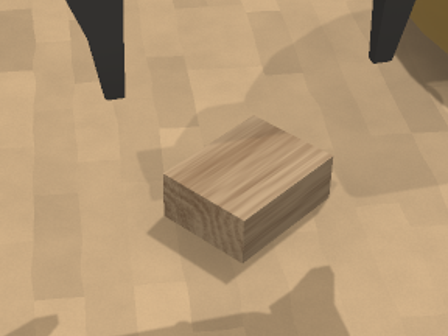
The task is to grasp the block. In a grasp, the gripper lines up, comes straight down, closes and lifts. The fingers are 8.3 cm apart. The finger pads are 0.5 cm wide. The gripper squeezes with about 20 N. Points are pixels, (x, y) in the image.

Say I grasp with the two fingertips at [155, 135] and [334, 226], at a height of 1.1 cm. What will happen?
It's held firmly, and lifts cleanly.
